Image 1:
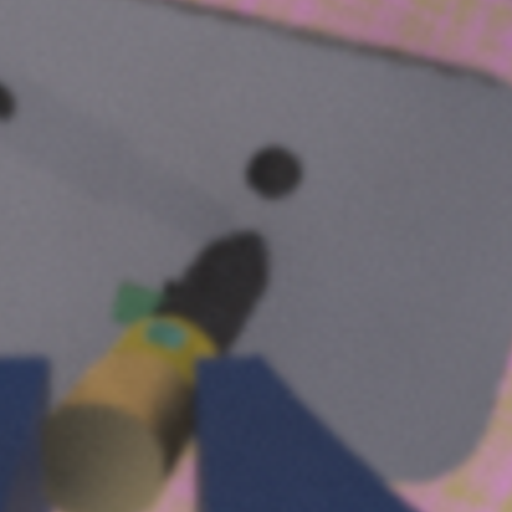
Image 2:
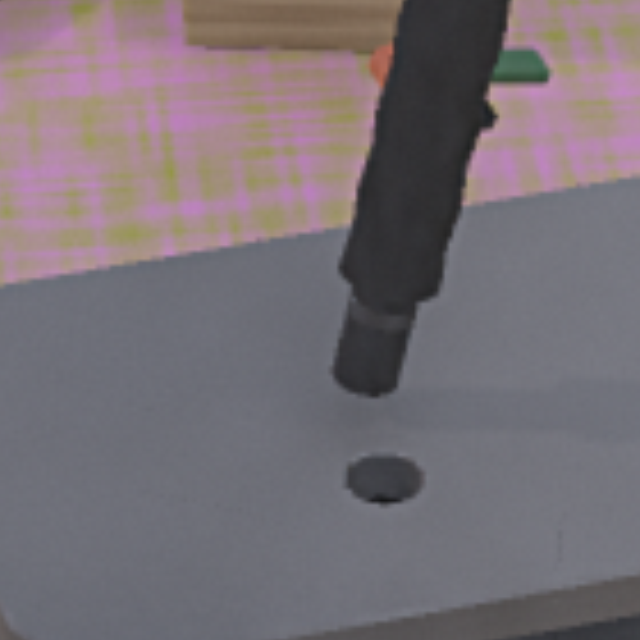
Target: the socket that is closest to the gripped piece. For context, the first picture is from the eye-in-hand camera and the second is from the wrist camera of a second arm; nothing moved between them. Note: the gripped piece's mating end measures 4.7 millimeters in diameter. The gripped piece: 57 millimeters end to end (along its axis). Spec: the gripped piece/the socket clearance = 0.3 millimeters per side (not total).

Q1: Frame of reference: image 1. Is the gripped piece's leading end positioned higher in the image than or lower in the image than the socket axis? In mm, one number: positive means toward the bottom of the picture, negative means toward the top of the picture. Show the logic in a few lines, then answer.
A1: Tip at (246, 252), socket at (274, 173)
Gap along the axis ≈ 2.4 mm
Pushed straight in, it lands at (245, 246)
Its miss has a component of 72.7 px toward the bottom of the picture
Scale that way ≈ 9.98 px/mm
Offset = 72.7 / 9.98 = 7.3 mm
Final answer: 7.3

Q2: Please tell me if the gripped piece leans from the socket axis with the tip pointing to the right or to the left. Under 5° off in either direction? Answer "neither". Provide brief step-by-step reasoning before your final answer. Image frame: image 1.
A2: Tip at (246, 252)
50 mm back along its center line: (121, 431)
If it were straight, that would be at (284, 429)
The difference has a component of 162.3 px to the left
At about 14.89 px/mm, that's 162.3 / 14.89 = 10.9 mm
Its rear end leans asin(10.9 / 50) = 13° that way, so its tip points to the right
Final answer: right
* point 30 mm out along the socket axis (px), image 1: (299, 246)
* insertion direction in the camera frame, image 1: [0.00, 0.00, 1.00]
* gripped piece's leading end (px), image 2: (364, 379)
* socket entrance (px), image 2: (384, 477)
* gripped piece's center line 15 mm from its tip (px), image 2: (411, 190)
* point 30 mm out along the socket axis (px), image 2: (397, 106)
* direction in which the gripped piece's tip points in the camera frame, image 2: [-0.13, 0.81, 0.58]
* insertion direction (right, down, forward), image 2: [0.07, 0.75, 0.66]
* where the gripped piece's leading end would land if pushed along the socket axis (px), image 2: (363, 406)

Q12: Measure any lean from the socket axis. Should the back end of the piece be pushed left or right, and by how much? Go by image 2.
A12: Left, 10°

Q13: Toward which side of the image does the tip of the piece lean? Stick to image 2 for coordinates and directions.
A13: Left

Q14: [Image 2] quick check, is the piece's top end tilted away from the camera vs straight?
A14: yes
